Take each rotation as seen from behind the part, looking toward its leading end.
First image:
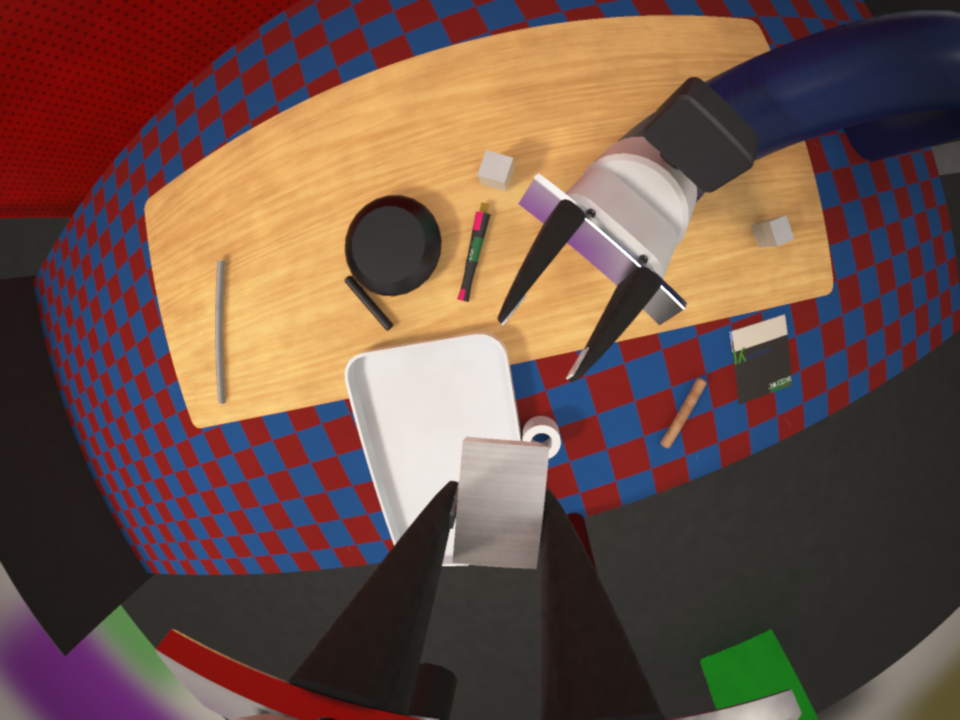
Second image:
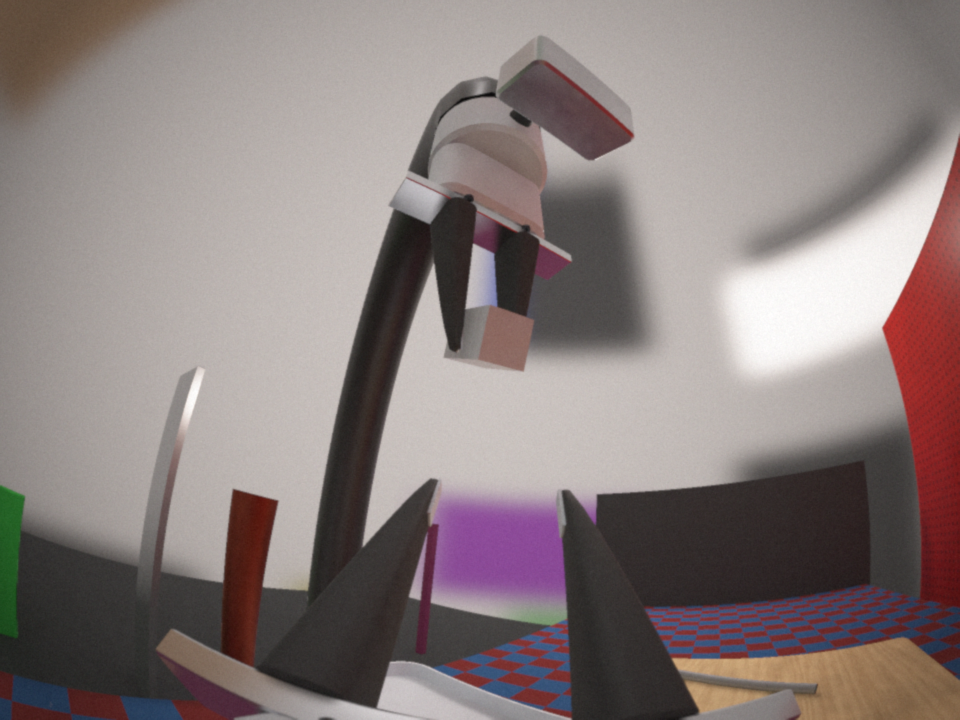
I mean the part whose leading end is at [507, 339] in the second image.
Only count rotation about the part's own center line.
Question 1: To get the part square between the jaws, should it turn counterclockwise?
Yes
